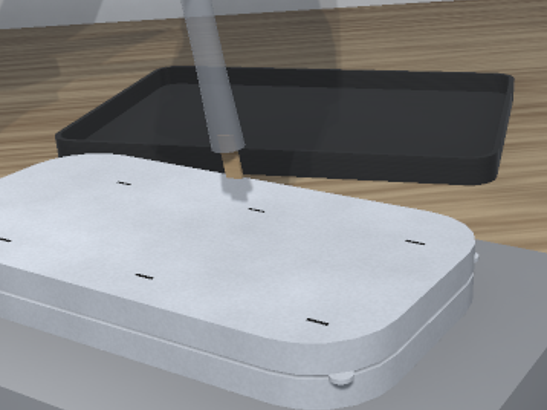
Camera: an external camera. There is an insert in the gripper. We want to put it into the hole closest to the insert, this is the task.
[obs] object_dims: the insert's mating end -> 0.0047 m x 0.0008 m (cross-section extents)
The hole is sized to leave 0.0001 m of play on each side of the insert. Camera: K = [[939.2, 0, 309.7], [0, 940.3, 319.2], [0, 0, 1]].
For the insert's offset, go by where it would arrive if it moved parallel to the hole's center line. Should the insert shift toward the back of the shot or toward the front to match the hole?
Toward the back

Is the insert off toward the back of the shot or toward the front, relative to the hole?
Toward the front

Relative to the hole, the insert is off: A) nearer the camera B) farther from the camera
A

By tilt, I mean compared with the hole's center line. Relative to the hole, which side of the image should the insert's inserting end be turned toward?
Left

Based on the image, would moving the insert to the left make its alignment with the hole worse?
Yes
